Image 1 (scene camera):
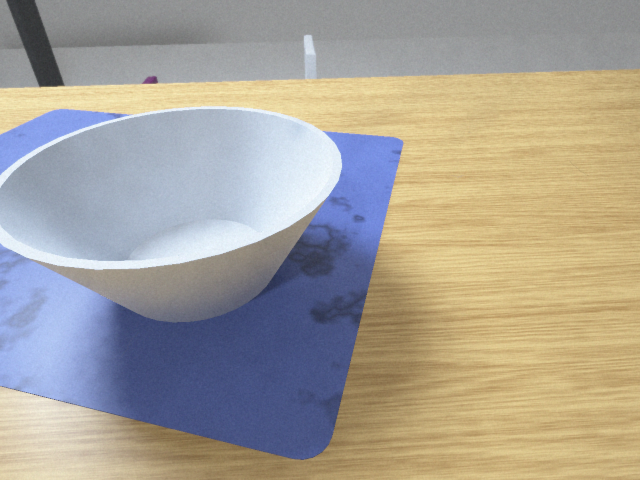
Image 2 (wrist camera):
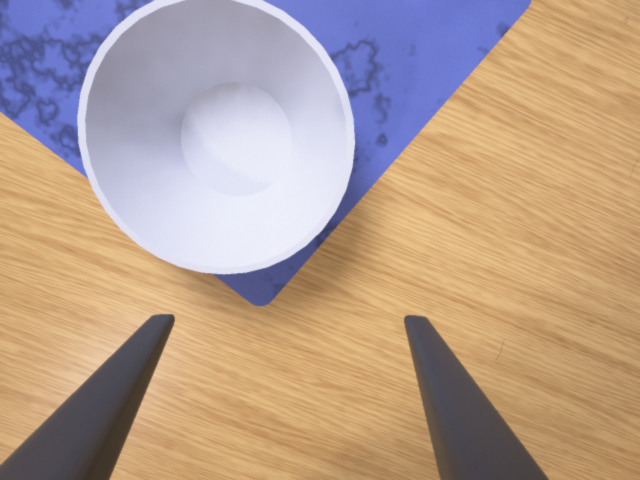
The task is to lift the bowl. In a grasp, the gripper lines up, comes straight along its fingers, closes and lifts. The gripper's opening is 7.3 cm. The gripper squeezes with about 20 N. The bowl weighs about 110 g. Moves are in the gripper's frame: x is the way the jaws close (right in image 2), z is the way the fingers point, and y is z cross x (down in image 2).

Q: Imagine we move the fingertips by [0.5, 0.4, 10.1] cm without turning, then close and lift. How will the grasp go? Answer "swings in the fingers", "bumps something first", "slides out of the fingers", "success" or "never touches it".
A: swings in the fingers
